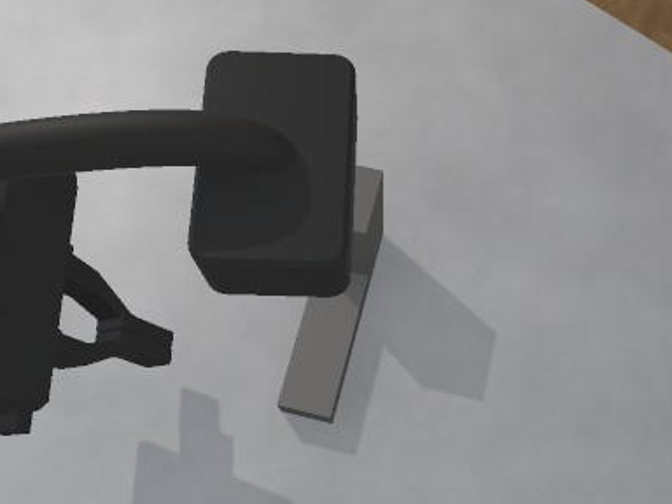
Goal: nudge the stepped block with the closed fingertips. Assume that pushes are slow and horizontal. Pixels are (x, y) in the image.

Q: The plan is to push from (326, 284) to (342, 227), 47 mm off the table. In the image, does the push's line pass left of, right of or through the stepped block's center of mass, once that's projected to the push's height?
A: Through it

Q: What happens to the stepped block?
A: It slides along with almost no turn.
